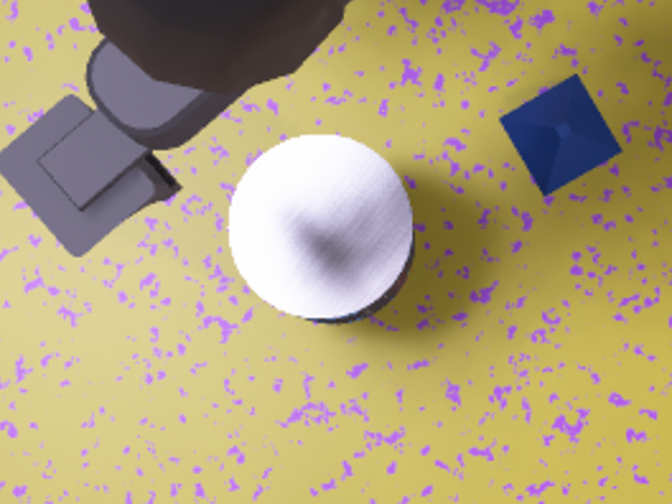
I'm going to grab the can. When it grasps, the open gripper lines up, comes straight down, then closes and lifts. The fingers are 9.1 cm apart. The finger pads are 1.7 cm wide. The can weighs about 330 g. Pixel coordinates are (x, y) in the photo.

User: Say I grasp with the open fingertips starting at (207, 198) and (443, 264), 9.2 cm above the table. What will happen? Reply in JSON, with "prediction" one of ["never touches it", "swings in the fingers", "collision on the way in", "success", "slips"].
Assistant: {"prediction": "success"}
